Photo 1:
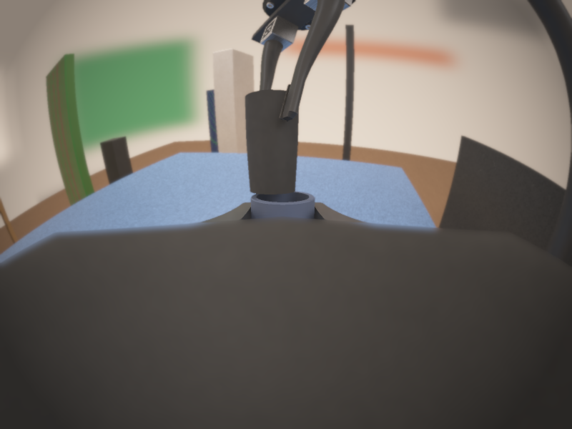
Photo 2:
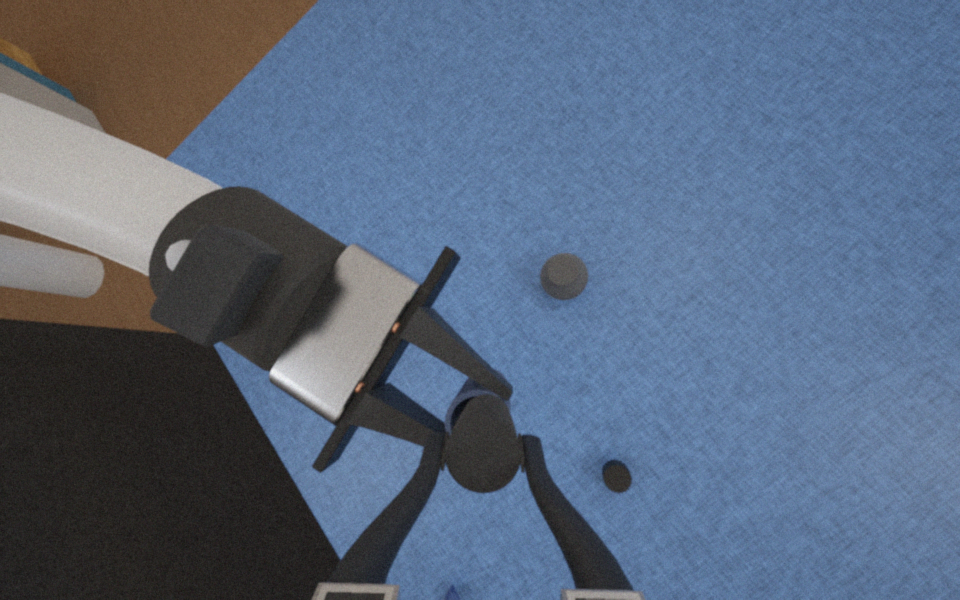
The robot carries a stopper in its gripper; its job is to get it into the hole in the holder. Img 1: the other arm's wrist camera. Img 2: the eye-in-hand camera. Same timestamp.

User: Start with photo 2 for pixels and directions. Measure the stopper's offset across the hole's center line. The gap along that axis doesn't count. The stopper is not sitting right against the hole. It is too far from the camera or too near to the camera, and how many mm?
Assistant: Too near to the camera, by 4 mm.

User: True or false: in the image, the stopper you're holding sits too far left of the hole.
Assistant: False

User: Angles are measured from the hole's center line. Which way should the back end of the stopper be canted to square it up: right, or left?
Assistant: It should be canted left.

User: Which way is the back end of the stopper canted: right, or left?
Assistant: It's canted right.
